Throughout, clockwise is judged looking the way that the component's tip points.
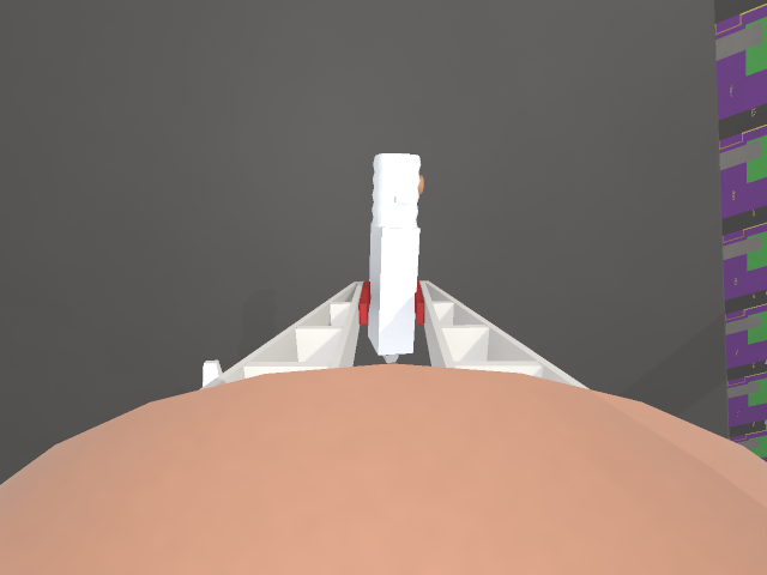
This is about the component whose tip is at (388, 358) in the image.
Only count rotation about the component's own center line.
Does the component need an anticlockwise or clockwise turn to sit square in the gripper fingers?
clockwise
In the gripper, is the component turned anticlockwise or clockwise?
anticlockwise
